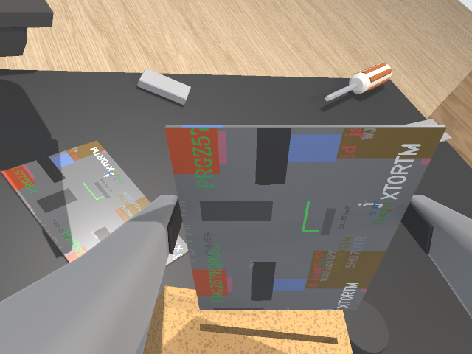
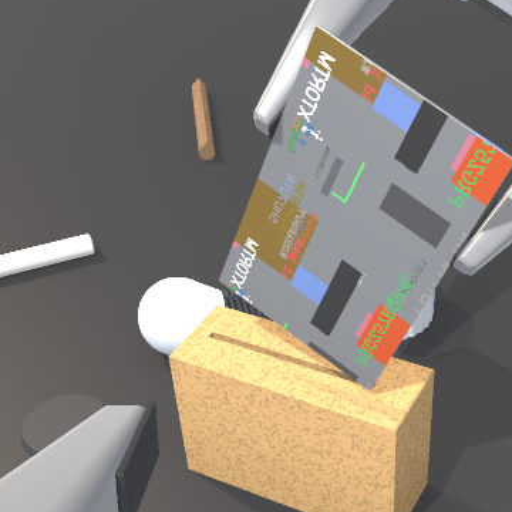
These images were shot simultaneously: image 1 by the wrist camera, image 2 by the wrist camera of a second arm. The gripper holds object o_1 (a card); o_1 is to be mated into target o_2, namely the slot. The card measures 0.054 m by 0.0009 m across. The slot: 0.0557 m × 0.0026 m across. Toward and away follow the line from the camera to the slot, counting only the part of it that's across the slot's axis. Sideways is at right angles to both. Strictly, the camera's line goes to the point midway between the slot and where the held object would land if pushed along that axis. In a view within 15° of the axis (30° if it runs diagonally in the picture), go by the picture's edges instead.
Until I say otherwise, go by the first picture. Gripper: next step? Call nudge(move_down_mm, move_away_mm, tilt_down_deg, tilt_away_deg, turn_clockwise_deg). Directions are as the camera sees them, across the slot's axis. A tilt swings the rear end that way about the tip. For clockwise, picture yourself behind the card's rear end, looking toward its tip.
nudge(4.9, 0.7, 14, 19, -4)
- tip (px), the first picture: x=278, y=309
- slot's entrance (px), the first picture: x=272, y=334
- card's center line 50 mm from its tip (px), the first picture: x=289, y=229
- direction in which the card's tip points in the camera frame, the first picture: [0.00, 0.64, 0.76]
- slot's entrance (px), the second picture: x=289, y=359
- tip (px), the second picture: x=293, y=334
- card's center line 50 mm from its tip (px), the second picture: x=356, y=208
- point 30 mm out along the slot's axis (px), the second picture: x=284, y=277
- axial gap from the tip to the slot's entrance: 13.0 mm
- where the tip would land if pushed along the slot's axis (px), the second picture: x=296, y=369
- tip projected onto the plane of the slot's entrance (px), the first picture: x=262, y=324
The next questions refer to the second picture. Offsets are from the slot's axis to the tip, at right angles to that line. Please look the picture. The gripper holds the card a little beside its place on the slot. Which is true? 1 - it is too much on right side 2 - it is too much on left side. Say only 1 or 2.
1
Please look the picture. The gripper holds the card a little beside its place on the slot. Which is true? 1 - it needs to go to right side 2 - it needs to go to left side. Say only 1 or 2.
2
